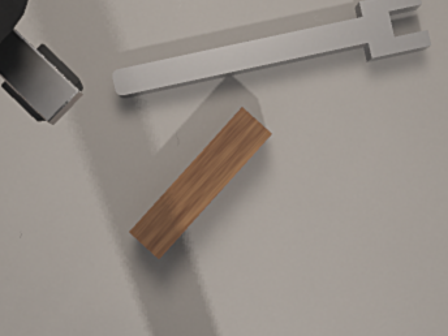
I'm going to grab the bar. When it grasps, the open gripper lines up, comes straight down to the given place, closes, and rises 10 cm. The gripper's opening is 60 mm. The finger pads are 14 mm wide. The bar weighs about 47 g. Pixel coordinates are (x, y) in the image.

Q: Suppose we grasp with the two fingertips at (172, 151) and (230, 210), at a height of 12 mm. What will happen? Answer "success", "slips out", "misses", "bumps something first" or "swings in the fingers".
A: success
